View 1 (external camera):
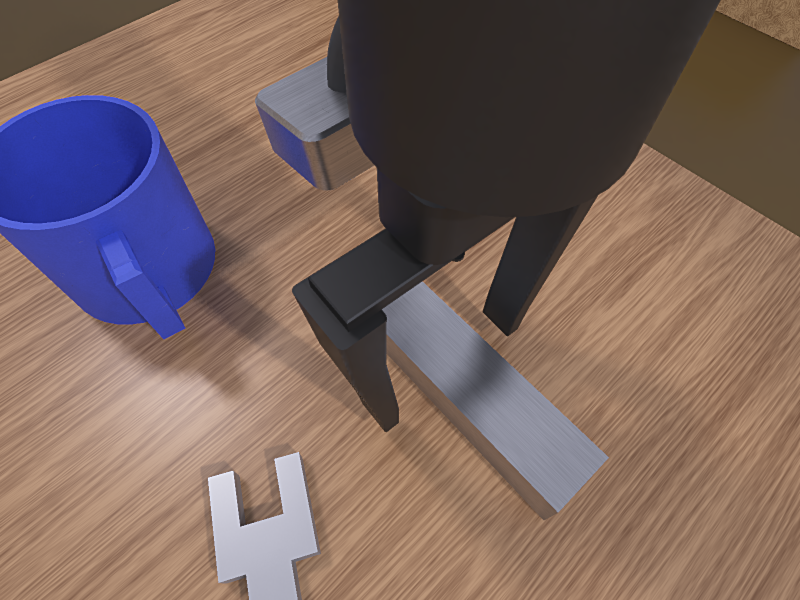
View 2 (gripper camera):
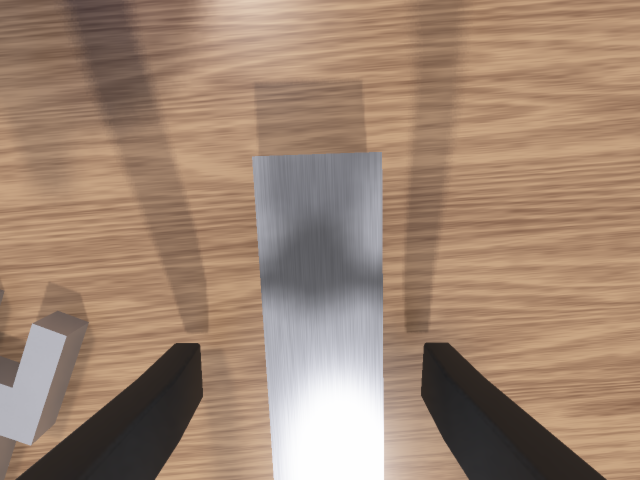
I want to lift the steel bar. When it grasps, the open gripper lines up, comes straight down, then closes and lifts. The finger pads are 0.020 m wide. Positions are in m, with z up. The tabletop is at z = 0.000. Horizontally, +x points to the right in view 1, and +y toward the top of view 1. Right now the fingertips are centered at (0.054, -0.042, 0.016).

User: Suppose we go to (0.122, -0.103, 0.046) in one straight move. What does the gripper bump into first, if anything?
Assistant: Nothing
